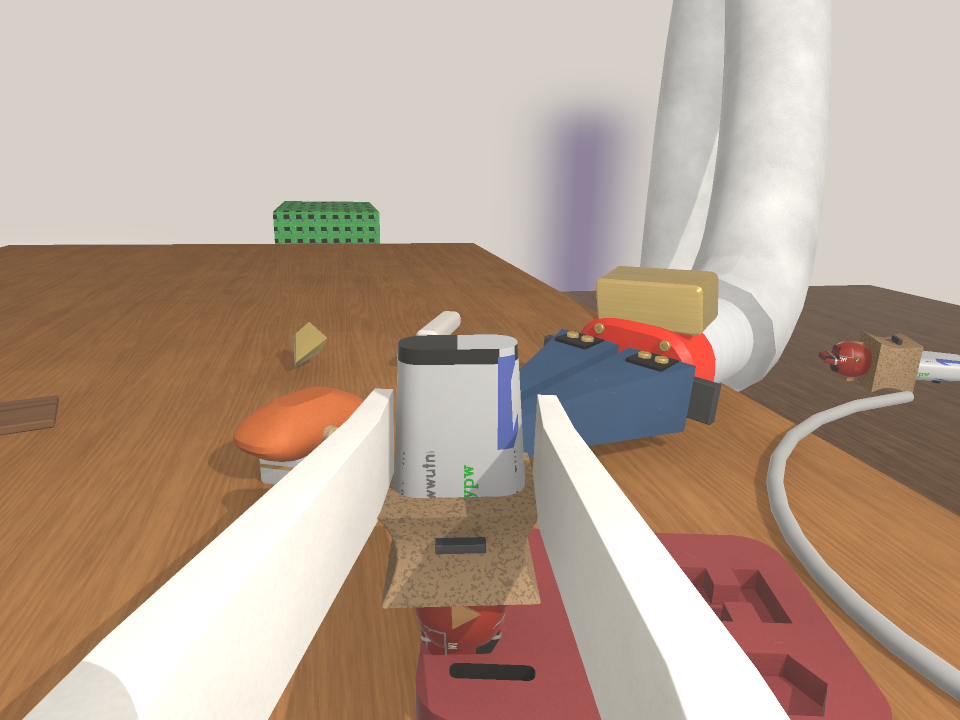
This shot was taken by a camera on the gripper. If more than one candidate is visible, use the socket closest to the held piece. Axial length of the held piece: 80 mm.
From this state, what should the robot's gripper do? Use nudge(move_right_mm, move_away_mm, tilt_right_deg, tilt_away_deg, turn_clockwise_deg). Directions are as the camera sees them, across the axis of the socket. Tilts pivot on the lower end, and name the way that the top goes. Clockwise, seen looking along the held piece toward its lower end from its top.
nudge(7.7, -6.6, 1, 0, 4)
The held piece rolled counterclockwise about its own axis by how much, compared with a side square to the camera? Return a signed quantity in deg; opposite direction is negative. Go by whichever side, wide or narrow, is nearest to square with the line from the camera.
0
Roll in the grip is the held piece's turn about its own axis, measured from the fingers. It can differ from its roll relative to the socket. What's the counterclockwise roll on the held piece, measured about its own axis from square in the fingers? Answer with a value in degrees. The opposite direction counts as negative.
4
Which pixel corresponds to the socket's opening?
[492, 671]
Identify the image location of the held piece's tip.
[461, 649]
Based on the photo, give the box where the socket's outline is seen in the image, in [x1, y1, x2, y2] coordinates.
[449, 662, 535, 680]
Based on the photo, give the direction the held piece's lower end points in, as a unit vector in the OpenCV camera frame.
[0.00, 0.96, 0.29]
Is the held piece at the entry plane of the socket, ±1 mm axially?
Yes
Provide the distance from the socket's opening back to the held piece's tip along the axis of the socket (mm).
0
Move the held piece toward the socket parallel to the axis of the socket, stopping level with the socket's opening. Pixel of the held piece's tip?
[461, 650]
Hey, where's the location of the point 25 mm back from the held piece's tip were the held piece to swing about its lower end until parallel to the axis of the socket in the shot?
[462, 563]
